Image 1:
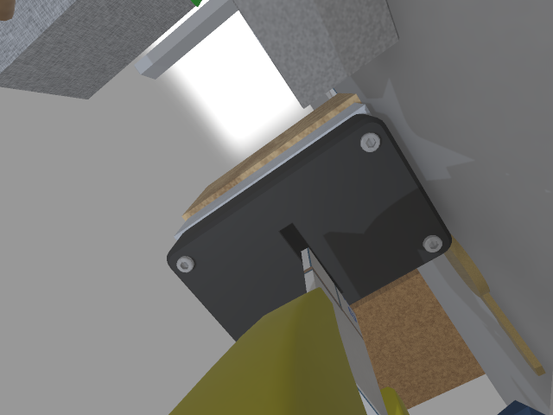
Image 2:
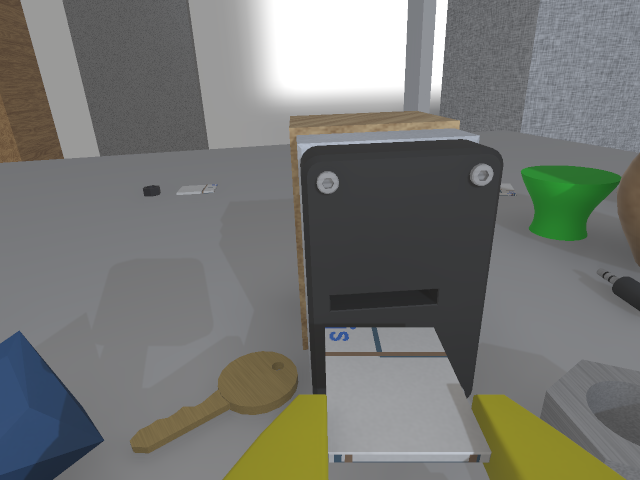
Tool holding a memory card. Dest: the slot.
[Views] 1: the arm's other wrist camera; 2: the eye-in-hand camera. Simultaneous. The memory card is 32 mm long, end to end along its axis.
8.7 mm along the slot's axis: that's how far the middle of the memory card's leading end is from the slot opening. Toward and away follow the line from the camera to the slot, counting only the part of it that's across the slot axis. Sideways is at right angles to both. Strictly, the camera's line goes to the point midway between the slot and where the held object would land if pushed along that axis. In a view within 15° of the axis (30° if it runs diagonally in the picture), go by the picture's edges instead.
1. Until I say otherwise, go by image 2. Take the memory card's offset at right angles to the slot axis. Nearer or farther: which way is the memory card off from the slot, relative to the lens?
Farther
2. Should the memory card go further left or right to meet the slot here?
right
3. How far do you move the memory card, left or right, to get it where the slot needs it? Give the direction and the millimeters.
3.7 mm right
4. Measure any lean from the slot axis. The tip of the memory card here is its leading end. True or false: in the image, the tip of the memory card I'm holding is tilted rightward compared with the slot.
True
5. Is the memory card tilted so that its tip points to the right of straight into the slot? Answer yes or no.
yes
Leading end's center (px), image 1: (329, 283)
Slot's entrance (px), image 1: (312, 263)
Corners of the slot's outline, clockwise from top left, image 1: (279, 231), (292, 223), (343, 293), (331, 300)
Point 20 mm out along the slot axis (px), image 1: (318, 305)
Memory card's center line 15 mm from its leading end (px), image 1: (339, 323)
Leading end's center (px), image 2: (378, 330)
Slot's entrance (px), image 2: (384, 300)
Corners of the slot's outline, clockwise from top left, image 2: (330, 296), (438, 289), (437, 304), (330, 311)
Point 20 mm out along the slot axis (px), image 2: (406, 353)
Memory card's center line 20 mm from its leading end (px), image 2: (394, 397)
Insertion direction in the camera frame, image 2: [-0.06, -0.37, 0.93]
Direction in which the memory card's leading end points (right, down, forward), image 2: [0.00, -0.37, 0.93]
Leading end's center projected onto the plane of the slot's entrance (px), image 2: (371, 309)
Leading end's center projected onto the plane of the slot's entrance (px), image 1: (325, 266)
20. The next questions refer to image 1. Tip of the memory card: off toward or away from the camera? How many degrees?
Toward, 3.3°
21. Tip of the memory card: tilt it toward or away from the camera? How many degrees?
Away, 3.3°
